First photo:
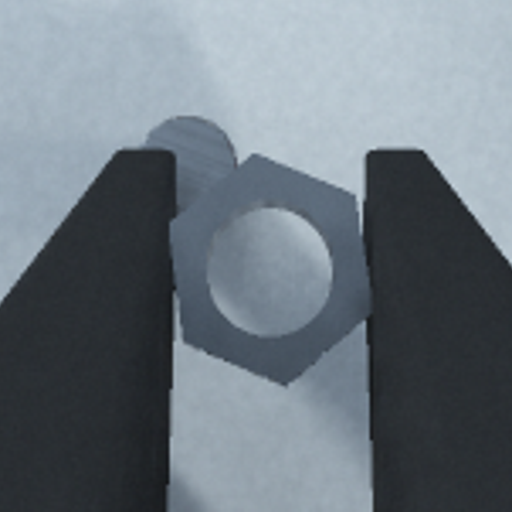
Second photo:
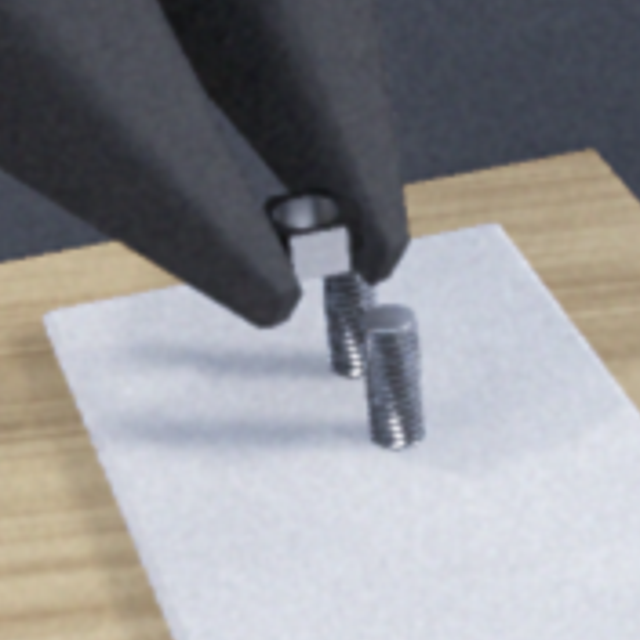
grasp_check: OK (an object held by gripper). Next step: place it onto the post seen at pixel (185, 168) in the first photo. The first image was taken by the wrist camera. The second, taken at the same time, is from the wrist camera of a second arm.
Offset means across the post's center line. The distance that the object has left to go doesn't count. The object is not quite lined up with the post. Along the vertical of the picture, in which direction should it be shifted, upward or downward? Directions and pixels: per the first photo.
Upward

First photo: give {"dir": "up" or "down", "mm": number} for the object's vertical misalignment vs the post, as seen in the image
{"dir": "down", "mm": 5.9}

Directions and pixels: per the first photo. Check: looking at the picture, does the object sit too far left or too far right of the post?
Too far right

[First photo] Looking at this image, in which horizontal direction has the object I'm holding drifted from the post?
To the right.
